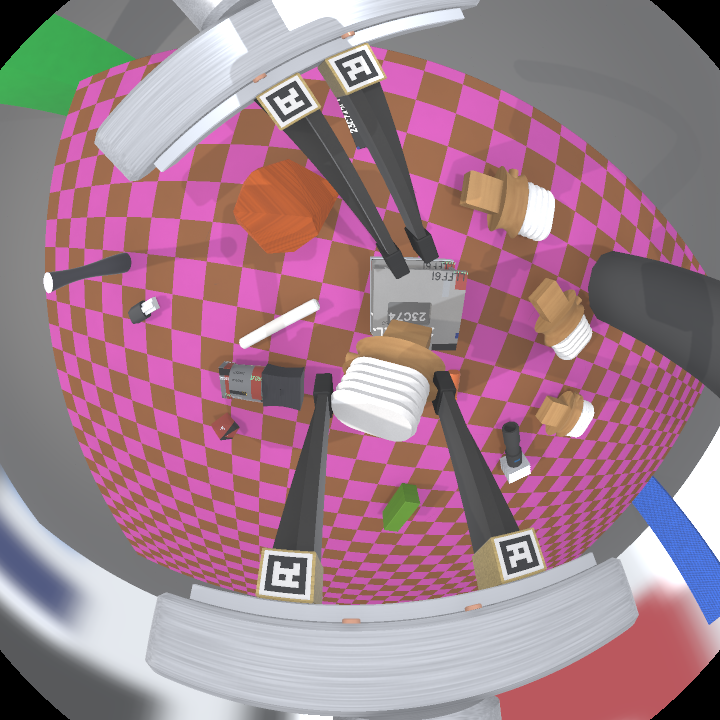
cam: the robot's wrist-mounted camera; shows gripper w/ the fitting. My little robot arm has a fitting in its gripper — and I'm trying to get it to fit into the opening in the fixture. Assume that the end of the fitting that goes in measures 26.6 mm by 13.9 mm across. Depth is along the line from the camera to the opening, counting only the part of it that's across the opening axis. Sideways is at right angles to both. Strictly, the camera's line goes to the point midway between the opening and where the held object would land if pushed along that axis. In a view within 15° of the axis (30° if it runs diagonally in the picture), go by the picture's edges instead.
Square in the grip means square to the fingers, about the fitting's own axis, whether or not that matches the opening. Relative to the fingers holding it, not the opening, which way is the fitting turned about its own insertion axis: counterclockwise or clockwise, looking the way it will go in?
Counterclockwise

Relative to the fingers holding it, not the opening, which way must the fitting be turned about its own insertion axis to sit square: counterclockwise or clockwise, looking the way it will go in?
Clockwise

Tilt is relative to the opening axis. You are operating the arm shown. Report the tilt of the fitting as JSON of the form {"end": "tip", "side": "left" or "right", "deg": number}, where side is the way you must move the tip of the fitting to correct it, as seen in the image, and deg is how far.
{"end": "tip", "side": "left", "deg": 27}

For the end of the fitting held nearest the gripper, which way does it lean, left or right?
left

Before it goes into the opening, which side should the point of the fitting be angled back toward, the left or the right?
It should be angled back toward the left.

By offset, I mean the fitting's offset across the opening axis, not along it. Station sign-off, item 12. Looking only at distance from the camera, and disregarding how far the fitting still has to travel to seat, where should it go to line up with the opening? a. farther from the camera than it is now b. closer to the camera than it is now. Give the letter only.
b

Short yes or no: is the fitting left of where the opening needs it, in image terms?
Yes
